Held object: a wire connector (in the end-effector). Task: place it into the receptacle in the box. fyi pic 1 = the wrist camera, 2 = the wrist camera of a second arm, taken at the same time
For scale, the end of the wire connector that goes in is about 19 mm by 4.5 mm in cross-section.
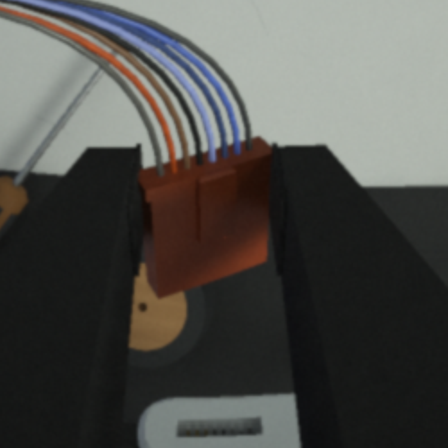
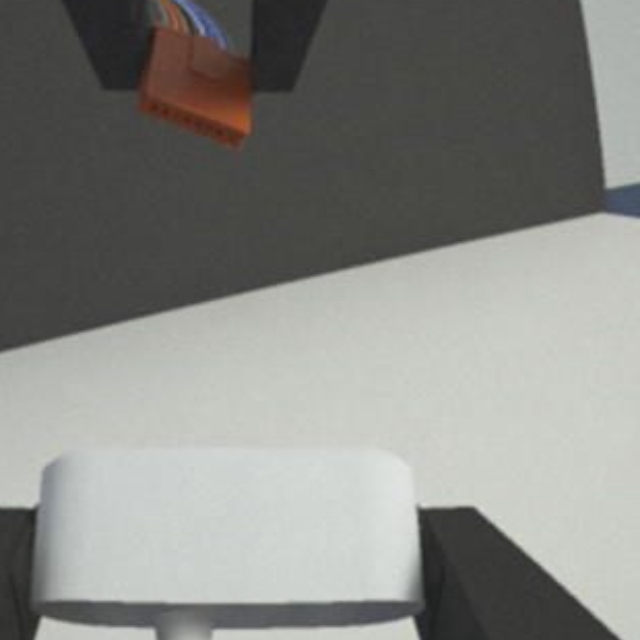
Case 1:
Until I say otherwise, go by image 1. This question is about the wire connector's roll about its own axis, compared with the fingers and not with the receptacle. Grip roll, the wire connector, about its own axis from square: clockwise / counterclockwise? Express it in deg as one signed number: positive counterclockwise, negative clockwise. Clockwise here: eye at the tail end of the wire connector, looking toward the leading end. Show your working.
Across its leading end, its midline runs from (152, 291) to (259, 254)
Square in the fingers, that would run from (147, 272) to (267, 271)
So it's rolled about 27° counterclockwise
Answer: 27
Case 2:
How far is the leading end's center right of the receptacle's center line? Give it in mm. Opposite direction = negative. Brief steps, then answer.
Leading end at (207, 273), receptacle at (218, 427)
Gap along the axis ≈ 59.5 mm
Pushed straight in, it lands at (217, 440)
Its miss has a component of 2.6 px left
Scale that way ≈ 4.5 px/mm
Offset = 2.6 / 4.5 = 0.6 mm
Answer: -0.6
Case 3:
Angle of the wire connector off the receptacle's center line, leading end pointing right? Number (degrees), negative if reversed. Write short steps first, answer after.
Leading end at (207, 273)
20 mm back along its center line: (206, 172)
If it were straight, that would be at (202, 179)
The difference has a component of 4.0 px right
At about 7.07 px/mm, that's 4.0 / 7.07 = 0.6 mm
Its tail end leans asin(0.6 / 20) = 2° that way, so its leading end points left
Answer: -2
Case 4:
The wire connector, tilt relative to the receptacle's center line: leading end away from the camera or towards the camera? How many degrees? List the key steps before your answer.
If it were straight, the wire connector would be seen about 42° from end-on
It's seen about 46° from end-on
Its tail end leans 46 - 42 = 4° away from the camera, so its leading end points towards the camera
Answer: 4° towards
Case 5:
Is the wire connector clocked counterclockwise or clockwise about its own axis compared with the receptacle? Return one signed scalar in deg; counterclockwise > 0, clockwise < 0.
27
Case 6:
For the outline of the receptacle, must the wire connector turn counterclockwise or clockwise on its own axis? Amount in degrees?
27° clockwise
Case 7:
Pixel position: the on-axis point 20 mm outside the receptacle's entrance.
(216, 383)
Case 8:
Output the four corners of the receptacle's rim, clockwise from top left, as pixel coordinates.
(175, 419), (261, 416), (262, 434), (175, 437)
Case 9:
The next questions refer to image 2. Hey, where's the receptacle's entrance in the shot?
(186, 470)
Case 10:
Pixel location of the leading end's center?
(193, 122)
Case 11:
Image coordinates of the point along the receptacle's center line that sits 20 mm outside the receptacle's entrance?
(190, 336)
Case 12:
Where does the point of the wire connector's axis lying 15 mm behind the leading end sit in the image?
(198, 71)
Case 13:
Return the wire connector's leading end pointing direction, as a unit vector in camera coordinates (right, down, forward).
[-0.03, 0.83, -0.56]
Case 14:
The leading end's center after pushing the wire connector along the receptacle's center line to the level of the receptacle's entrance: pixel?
(181, 460)
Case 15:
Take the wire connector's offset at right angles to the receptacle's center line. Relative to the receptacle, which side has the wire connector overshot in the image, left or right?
Left
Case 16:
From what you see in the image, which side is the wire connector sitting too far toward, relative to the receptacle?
The left
